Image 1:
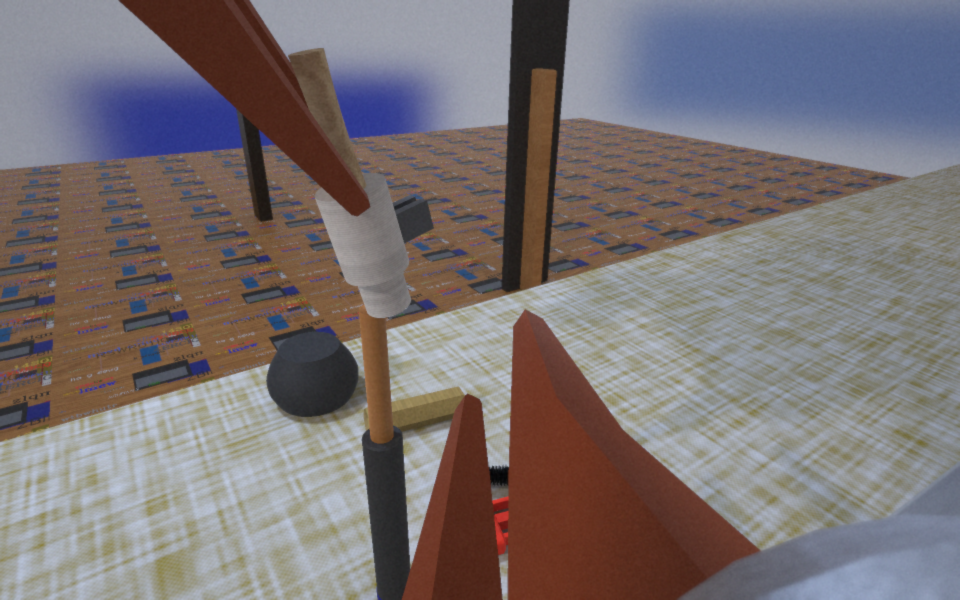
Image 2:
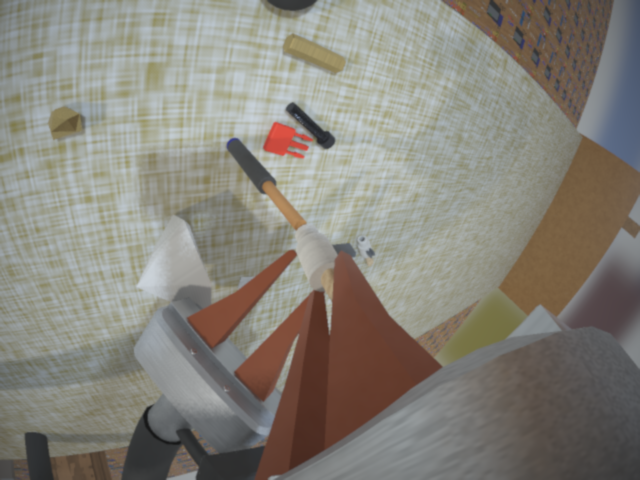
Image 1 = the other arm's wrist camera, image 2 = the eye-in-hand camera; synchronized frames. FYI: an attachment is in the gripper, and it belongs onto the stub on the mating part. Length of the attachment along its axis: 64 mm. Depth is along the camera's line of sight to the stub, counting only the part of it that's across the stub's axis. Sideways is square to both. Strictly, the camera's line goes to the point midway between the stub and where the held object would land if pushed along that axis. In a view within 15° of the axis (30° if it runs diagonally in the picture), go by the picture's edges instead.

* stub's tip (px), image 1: (371, 308)
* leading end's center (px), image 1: (389, 305)
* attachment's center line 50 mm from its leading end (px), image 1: (328, 120)
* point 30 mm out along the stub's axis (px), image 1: (363, 202)
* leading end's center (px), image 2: (306, 233)
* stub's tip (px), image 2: (300, 225)
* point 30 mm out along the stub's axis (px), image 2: (331, 262)
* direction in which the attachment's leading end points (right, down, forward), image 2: [-0.31, -0.58, 0.75]
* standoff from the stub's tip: 1.9 mm
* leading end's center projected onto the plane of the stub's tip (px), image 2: (304, 231)
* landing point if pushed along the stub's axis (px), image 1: (389, 311)
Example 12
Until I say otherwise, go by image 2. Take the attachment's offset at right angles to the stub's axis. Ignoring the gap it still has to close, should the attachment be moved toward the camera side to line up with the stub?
Yes
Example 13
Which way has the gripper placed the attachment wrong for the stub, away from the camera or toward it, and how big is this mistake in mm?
Away from the camera, 5.4 mm.
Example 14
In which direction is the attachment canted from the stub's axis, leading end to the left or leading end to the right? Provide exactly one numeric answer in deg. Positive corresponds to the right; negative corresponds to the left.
8
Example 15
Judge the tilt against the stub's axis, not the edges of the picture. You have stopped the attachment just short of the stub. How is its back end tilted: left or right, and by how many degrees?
Left, 8°
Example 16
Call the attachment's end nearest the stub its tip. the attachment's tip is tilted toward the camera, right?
no
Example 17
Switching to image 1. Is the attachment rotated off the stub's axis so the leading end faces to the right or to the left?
right
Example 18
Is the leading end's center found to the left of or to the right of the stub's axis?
right
